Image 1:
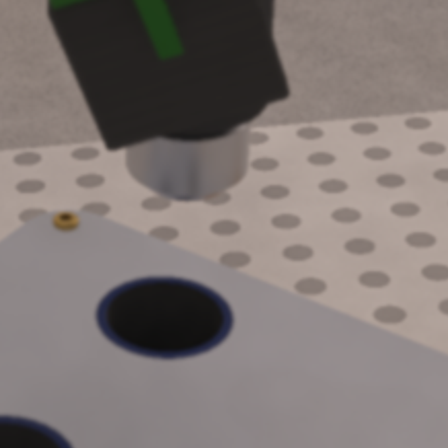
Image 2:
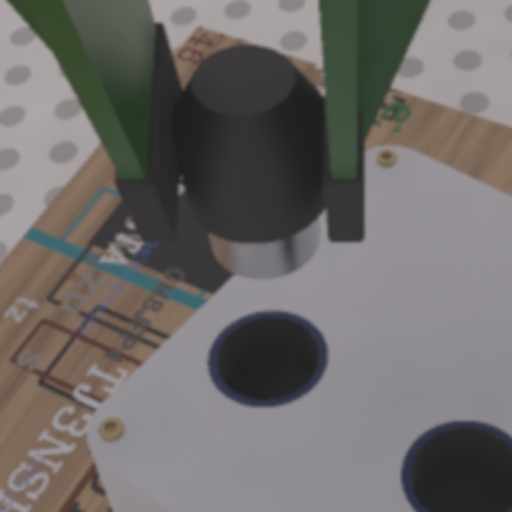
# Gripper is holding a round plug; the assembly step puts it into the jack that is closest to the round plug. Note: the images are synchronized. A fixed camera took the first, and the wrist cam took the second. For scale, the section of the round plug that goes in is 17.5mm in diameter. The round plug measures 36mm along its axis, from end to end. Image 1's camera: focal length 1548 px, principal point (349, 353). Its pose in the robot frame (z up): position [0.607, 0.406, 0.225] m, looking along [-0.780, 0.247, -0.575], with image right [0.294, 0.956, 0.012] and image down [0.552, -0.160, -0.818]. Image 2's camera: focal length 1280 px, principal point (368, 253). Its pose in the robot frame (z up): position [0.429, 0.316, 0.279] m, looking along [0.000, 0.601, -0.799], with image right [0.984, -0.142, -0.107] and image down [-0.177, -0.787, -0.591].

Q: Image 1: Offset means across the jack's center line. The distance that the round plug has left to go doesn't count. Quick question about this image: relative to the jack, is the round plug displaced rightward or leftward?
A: It's displaced rightward.
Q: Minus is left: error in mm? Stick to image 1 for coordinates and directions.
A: 2 mm
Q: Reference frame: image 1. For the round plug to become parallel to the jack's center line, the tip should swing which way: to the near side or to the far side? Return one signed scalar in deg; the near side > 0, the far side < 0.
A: 0.6
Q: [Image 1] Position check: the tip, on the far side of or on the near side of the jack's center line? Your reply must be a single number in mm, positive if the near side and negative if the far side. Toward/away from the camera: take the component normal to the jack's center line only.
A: 2
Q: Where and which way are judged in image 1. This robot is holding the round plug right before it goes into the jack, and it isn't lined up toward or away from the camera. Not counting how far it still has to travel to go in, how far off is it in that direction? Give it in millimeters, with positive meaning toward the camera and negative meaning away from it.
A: +2 mm
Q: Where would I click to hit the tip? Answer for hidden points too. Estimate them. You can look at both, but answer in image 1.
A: (187, 178)
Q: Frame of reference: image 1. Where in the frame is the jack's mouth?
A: (165, 316)
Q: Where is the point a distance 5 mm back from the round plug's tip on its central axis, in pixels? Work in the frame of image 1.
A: (187, 148)
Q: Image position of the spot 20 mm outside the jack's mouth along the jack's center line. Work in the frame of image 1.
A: (170, 207)
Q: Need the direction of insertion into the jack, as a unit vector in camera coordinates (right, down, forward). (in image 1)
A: [-0.11, 0.78, 0.61]
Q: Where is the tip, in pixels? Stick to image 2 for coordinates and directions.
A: (267, 247)
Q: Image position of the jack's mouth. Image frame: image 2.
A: (268, 357)
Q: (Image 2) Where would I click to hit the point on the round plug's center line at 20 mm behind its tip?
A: (255, 160)
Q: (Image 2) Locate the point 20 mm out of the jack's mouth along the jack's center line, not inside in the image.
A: (256, 283)
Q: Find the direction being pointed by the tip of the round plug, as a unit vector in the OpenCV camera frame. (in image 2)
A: [0.03, 0.64, 0.77]
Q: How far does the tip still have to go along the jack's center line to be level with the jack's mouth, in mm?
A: 27 mm
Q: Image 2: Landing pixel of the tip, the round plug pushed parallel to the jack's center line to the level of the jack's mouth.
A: (282, 348)
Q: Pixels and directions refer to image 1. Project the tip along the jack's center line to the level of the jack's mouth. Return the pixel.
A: (178, 325)
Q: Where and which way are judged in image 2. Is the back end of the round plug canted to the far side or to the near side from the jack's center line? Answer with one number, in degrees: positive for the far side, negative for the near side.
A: -1.9
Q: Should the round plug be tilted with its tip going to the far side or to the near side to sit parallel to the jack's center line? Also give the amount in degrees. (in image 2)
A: near side, 1.9°
